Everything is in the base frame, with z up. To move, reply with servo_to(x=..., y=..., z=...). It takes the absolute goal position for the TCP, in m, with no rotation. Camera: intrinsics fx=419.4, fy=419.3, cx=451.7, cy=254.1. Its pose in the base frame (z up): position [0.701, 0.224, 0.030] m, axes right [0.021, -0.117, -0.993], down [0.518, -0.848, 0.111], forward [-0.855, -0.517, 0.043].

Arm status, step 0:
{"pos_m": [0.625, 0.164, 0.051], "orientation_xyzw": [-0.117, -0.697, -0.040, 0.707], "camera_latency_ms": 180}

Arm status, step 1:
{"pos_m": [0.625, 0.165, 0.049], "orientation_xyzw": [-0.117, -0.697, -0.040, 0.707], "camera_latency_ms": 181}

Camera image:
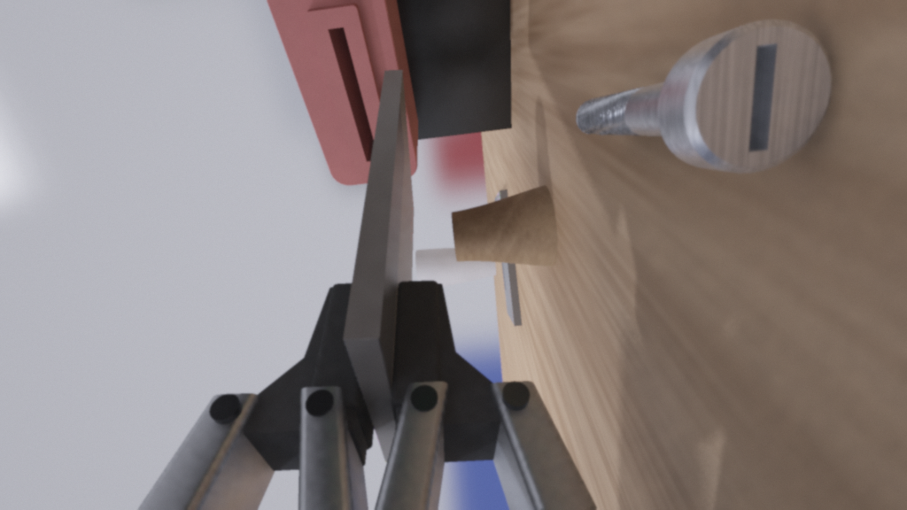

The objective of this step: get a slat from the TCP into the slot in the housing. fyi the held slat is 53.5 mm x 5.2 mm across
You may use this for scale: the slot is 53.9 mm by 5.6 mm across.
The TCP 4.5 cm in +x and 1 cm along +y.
servo_to(x=0.670, y=0.175, z=0.049)
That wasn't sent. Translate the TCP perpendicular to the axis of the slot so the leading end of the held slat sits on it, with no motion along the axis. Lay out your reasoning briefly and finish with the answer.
Now at [0.625, 0.165, 0.049]
Move by [0.001, 0.003, 0.019]
x: 0.625 + 0.001 = 0.626
y: 0.165 + 0.003 = 0.168
z: 0.049 + 0.019 = 0.068
So: servo_to(x=0.626, y=0.168, z=0.068)
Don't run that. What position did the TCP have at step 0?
[0.625, 0.164, 0.051]
